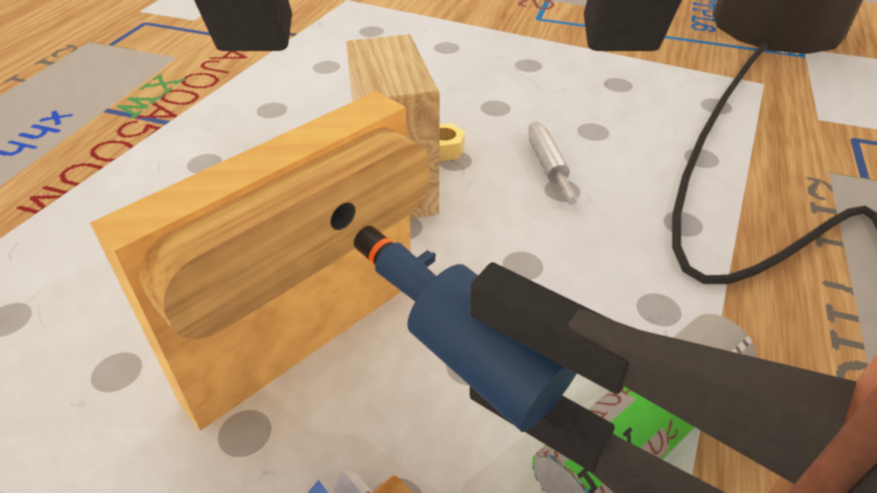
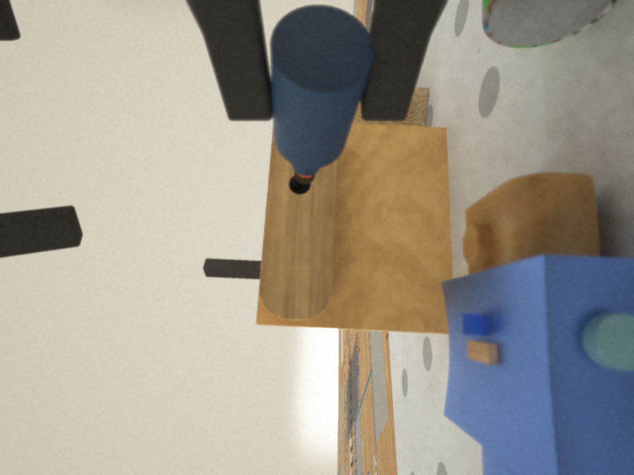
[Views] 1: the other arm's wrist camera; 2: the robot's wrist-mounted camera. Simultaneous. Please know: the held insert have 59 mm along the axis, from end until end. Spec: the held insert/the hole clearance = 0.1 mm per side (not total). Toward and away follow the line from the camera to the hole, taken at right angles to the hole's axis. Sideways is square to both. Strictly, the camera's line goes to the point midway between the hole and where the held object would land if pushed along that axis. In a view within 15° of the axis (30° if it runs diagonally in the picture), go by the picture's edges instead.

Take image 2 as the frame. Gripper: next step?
Swing the held insert's rear end 5° left, pivoting on its tip. Shift the held insert 1.9 mm left. Then slide it straight in.
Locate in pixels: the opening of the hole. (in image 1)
(343, 216)
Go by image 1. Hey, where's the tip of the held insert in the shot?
(363, 237)
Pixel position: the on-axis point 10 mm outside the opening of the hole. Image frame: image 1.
(368, 235)
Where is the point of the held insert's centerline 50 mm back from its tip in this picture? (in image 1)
(519, 366)
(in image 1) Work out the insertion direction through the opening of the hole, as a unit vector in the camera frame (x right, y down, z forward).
[-0.70, -0.49, 0.52]
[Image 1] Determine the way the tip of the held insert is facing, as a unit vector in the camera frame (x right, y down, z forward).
[-0.70, -0.55, 0.46]
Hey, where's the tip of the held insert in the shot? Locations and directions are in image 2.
(304, 175)
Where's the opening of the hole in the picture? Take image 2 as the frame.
(299, 184)
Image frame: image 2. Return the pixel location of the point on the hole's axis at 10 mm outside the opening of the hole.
(298, 172)
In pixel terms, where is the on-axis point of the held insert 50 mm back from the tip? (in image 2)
(318, 77)
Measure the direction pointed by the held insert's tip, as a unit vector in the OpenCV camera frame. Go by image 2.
[-0.09, 0.25, 0.96]
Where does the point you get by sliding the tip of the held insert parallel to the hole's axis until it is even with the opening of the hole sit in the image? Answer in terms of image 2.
(305, 184)
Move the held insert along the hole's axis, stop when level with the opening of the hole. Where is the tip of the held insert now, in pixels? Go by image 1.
(344, 222)
